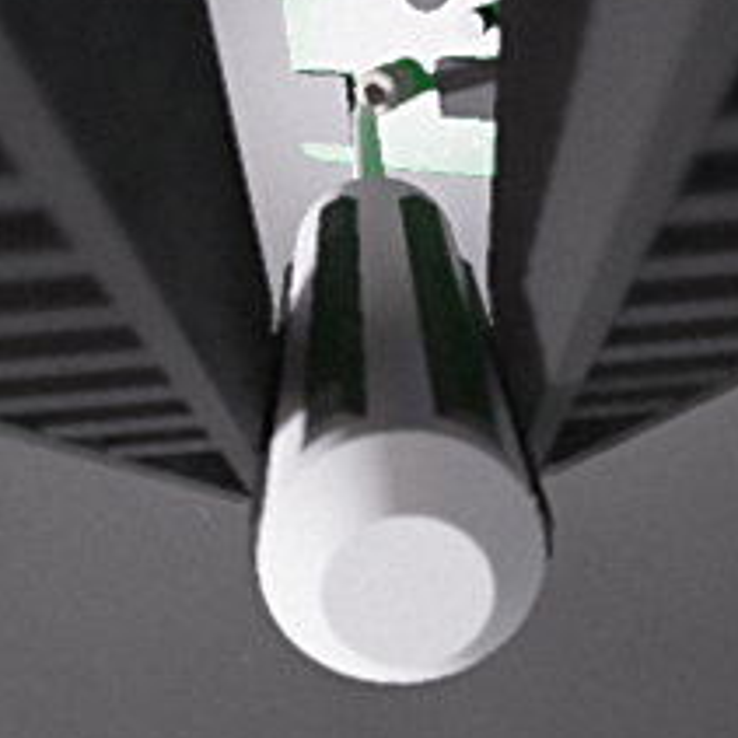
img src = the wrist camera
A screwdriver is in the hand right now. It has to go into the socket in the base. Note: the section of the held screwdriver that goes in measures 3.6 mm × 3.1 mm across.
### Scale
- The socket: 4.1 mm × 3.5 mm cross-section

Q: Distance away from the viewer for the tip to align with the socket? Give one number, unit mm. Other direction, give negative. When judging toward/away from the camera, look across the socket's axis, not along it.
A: -0.8

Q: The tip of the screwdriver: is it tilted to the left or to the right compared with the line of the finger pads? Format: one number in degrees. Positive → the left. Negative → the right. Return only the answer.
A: 0.0

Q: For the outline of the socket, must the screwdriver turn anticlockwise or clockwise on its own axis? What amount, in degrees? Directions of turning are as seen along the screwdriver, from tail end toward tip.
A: Unclear from this view: probably between 45.0° clockwise and 5.0° clockwise. I'd look again from closer, or from another side.

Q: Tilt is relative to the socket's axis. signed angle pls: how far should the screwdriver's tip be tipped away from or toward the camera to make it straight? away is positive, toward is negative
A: -32.2°

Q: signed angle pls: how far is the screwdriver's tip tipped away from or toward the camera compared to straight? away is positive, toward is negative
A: +32.2°

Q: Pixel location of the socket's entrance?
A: (374, 94)

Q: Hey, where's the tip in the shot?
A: (364, 113)

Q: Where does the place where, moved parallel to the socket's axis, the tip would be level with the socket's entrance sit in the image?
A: (376, 107)
